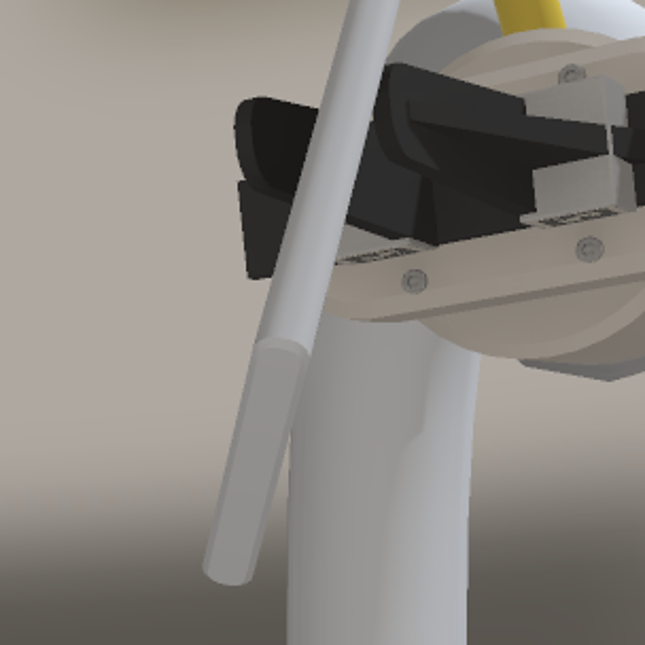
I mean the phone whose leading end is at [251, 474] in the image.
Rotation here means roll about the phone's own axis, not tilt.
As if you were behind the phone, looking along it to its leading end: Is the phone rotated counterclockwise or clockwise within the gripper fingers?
Counterclockwise
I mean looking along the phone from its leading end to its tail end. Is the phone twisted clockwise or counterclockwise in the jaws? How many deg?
29 deg clockwise
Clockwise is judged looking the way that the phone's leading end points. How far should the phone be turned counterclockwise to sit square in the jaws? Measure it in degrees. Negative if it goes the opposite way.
-29
